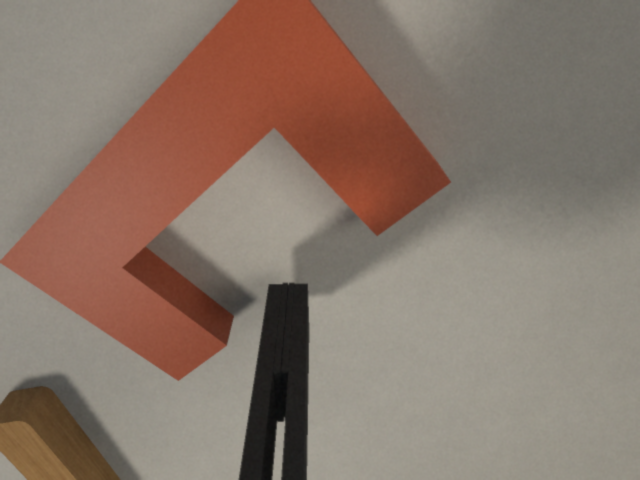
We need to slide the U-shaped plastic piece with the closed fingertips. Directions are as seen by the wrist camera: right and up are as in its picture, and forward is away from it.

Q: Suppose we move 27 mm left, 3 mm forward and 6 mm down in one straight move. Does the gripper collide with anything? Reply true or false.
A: true

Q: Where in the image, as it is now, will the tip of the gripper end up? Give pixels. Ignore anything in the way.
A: (211, 321)

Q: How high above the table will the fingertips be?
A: 11 mm
